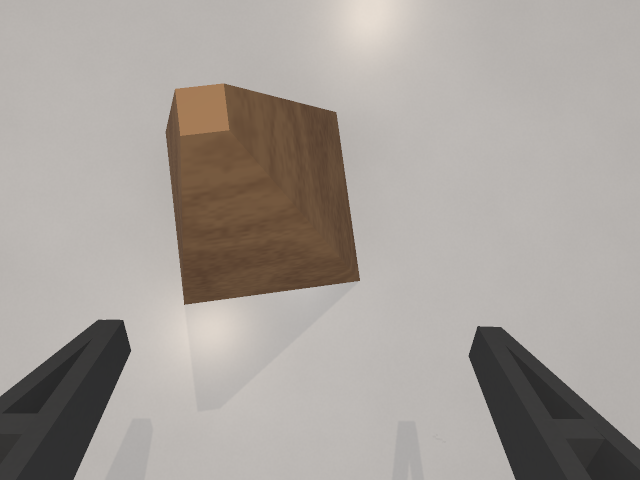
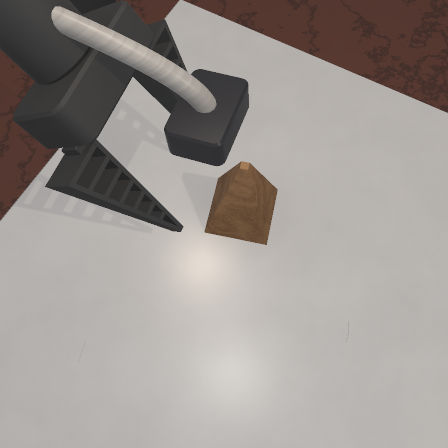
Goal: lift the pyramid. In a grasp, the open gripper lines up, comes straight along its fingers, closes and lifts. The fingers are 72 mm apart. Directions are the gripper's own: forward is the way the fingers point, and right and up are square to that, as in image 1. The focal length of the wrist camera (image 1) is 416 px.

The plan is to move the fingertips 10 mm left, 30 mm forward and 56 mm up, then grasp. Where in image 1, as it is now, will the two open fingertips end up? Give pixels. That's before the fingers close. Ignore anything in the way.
[78, 17] and [436, 32]

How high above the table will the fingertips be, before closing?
49 mm

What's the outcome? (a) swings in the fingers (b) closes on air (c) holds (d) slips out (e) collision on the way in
d

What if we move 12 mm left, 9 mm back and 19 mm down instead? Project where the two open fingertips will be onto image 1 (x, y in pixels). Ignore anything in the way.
[72, 432] and [413, 435]

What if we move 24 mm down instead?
[147, 411] and [450, 414]
